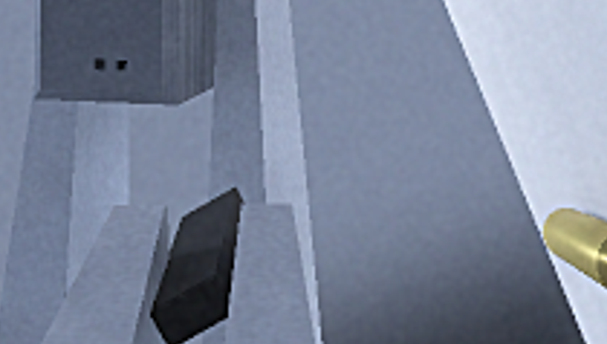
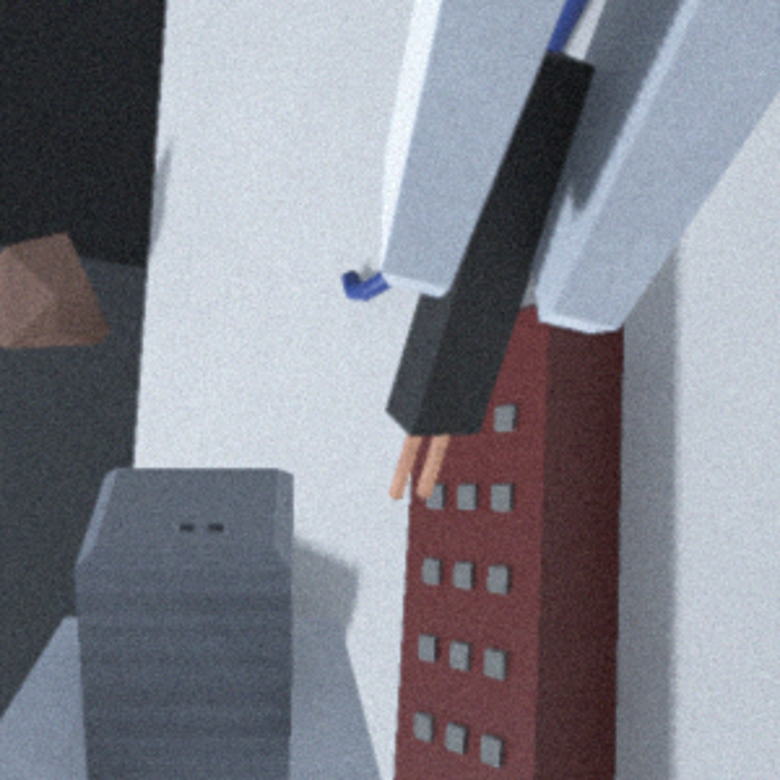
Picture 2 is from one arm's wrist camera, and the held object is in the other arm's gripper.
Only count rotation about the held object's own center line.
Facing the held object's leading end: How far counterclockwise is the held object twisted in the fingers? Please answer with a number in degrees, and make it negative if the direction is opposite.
-29
